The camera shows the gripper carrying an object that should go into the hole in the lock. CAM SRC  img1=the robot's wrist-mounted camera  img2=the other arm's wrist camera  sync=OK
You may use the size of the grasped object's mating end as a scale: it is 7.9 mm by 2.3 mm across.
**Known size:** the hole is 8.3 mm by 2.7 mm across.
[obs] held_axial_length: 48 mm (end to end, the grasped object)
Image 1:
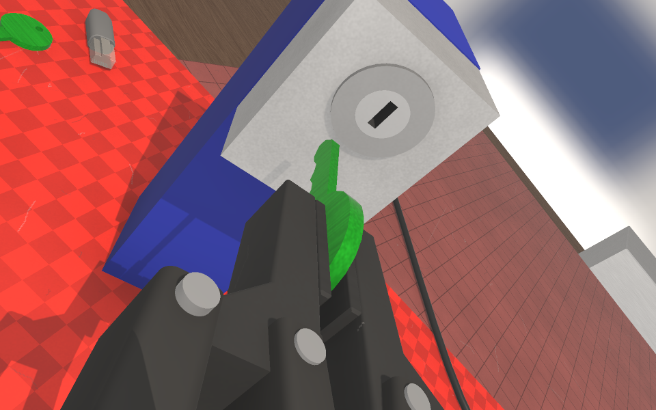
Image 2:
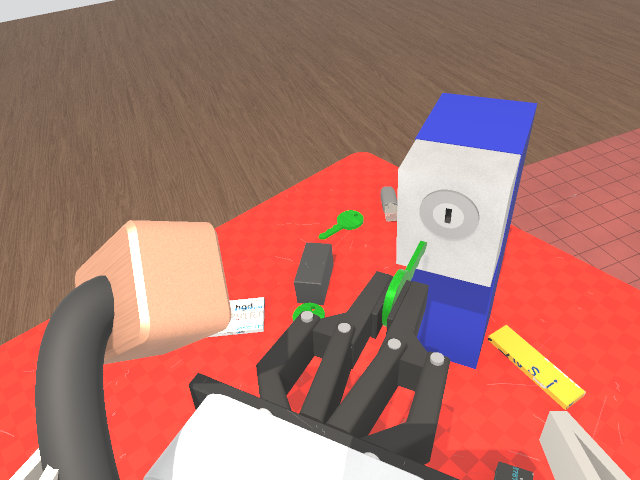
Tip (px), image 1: [325, 145]
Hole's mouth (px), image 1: [382, 115]
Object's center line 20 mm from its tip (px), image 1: [320, 196]
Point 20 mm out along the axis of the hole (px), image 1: [387, 161]
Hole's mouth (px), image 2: [448, 215]
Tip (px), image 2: [424, 243]
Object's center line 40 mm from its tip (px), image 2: [393, 305]
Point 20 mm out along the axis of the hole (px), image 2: [436, 244]
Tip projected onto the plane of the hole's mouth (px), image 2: [429, 233]
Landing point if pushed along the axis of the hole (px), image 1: [326, 129]
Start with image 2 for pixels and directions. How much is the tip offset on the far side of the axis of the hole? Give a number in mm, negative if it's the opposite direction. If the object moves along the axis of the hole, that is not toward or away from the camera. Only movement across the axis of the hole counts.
+14.0
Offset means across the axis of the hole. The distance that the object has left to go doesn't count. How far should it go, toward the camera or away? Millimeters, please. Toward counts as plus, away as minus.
+14.0 mm
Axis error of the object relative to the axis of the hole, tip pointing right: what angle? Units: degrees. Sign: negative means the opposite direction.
+2
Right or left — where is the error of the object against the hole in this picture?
Left
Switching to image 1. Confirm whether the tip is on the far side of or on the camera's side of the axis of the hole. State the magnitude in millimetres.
Far side, 3.7 mm
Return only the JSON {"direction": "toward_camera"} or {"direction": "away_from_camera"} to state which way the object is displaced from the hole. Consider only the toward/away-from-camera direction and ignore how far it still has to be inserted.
{"direction": "away_from_camera"}
